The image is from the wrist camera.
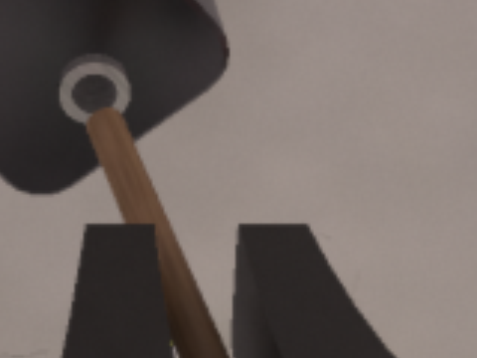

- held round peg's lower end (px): (103, 119)
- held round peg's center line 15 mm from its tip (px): (146, 221)
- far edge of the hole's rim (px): (95, 113)
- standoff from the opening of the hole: 8.2 mm
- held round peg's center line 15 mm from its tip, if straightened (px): (107, 200)
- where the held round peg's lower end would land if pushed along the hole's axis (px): (100, 82)
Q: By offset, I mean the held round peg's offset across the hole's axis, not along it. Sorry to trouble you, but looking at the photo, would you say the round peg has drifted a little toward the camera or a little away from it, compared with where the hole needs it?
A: toward
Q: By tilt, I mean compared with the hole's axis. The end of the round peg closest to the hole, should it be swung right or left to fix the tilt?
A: It should be swung right.
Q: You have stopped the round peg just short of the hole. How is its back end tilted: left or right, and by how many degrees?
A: Right, 15°
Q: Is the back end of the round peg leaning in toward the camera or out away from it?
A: away
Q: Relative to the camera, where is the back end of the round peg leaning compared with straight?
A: Away from the camera
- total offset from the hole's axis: 1.8 mm
